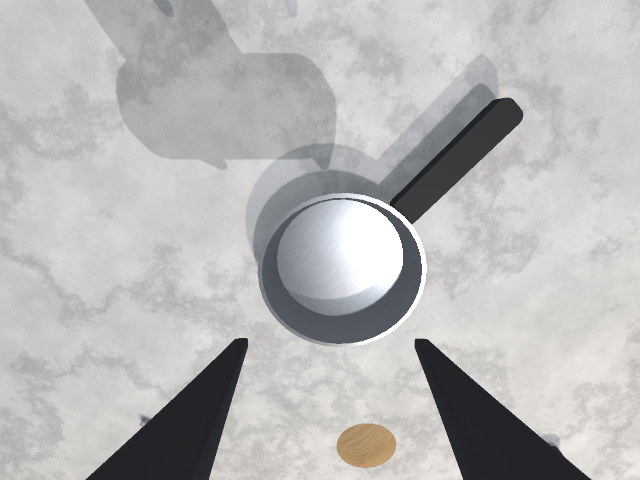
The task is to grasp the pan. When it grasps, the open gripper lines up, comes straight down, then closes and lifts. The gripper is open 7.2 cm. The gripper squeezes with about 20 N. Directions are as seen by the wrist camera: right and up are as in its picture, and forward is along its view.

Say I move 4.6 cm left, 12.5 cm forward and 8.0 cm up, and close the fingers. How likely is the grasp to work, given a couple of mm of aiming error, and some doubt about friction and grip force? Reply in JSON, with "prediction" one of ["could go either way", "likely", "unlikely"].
{"prediction": "unlikely"}
